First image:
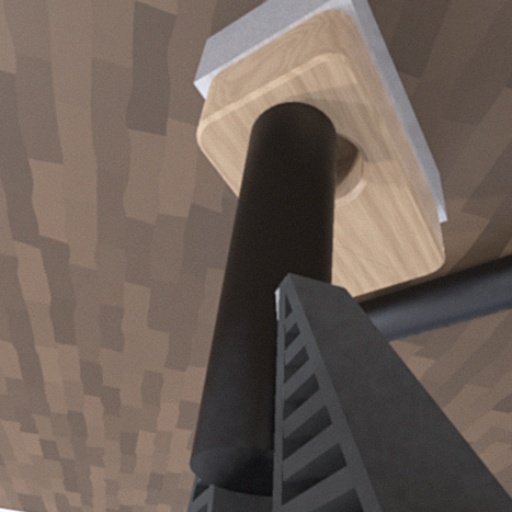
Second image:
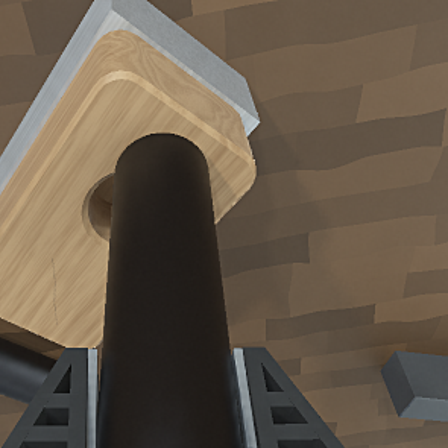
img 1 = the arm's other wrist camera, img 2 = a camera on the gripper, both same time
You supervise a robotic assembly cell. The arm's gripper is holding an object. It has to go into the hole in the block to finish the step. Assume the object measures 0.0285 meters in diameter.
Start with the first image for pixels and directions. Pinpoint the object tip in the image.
(293, 141)

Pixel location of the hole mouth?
(321, 173)

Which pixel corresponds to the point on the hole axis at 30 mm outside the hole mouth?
(319, 232)

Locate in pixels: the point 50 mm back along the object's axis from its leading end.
(280, 254)

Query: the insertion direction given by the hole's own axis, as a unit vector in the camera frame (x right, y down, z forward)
[0.11, -0.79, 0.60]

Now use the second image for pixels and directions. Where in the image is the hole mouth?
(132, 215)

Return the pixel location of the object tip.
(161, 177)

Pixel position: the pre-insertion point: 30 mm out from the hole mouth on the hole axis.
(135, 275)

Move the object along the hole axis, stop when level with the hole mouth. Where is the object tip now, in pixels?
(160, 173)

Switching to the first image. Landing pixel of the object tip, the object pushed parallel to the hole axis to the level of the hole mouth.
(293, 137)

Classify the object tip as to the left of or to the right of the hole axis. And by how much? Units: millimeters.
left, 10 mm

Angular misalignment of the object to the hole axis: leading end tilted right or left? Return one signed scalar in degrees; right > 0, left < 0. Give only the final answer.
1

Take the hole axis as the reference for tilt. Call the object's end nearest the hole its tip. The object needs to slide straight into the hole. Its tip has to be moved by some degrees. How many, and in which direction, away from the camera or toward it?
2 degrees, away from the camera.

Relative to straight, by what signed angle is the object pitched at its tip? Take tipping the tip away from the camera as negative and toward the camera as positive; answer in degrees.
+2°

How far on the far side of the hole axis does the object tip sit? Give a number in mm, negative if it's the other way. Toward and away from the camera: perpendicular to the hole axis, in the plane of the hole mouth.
-14

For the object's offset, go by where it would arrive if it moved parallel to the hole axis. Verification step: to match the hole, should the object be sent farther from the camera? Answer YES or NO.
YES

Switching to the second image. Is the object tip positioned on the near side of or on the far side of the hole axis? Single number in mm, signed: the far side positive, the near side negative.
-14
